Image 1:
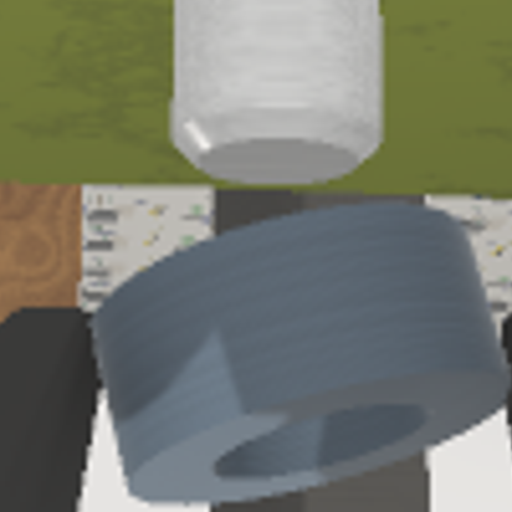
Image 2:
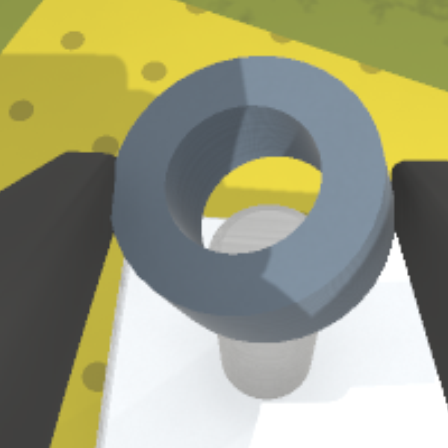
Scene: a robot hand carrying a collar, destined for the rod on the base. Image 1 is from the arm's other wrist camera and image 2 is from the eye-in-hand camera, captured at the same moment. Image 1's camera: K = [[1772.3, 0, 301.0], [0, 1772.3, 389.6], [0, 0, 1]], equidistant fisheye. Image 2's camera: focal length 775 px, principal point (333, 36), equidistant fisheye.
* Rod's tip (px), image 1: (277, 162)
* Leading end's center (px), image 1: (279, 284)
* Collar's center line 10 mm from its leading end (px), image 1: (310, 397)
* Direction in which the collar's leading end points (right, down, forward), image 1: [-0.25, -0.93, 0.25]
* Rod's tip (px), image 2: (270, 253)
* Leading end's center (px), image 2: (269, 220)
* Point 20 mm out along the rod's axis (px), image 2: (272, 182)
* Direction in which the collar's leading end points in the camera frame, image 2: [0.16, 0.56, 0.81]
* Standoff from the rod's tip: 10.6 mm
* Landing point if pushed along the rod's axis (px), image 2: (268, 254)
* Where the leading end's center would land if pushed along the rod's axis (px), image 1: (279, 161)

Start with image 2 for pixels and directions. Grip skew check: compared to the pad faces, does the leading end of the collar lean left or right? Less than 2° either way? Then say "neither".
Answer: Right

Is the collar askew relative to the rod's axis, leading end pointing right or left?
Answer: Right

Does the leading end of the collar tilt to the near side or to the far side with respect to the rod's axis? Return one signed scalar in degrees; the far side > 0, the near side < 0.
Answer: 6

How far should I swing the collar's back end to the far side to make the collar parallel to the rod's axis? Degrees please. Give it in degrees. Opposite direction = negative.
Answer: 6

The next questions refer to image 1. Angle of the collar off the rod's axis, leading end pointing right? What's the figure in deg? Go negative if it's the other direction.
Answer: -14

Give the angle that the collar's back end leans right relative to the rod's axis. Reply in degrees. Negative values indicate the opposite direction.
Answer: 14
